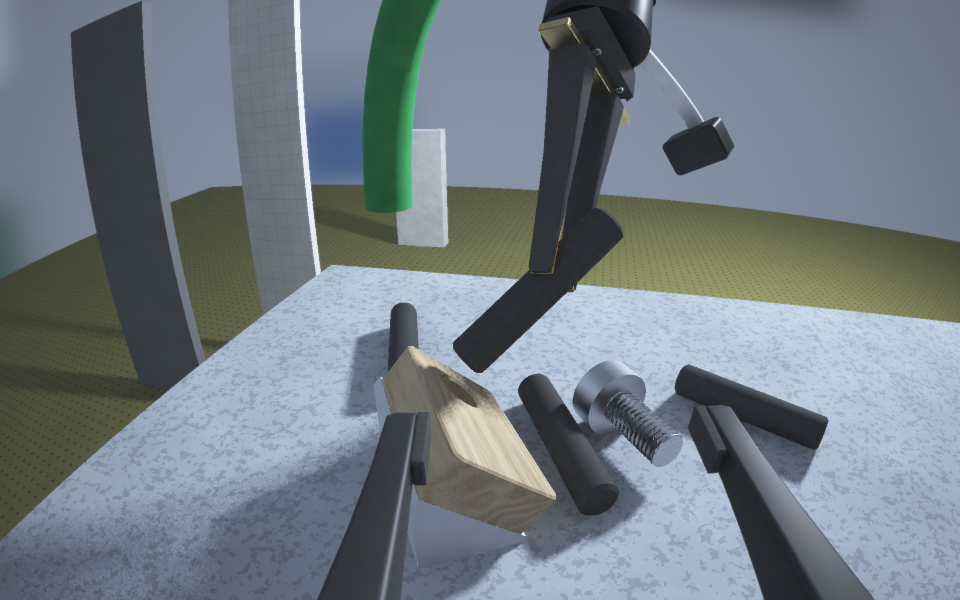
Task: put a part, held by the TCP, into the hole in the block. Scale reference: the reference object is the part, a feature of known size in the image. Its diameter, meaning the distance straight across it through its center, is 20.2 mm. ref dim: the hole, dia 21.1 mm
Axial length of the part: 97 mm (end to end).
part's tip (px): [464, 360]
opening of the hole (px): [461, 390]
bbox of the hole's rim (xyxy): [443, 376, 478, 406]
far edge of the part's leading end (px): [466, 358]
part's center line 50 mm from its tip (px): [541, 287]
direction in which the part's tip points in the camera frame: [-0.72, 0.69, 0.01]
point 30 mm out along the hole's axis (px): [501, 342]
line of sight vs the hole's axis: 73.8°
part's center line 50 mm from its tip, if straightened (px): [531, 278]
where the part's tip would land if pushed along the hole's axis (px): [449, 378]
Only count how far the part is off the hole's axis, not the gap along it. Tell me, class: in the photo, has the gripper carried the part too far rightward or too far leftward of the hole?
It has carried it too far leftward.
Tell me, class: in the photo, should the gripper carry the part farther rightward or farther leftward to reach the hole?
It should carry it farther rightward.
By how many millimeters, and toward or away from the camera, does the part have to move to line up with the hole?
3.4 mm toward the camera.
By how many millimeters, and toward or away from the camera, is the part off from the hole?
3.4 mm away from the camera.
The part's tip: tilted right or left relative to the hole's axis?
left
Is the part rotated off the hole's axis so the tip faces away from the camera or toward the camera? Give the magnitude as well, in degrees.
toward, 6.6°
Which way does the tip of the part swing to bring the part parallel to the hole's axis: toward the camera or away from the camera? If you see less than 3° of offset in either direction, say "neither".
away
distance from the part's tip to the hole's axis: 8.6 mm
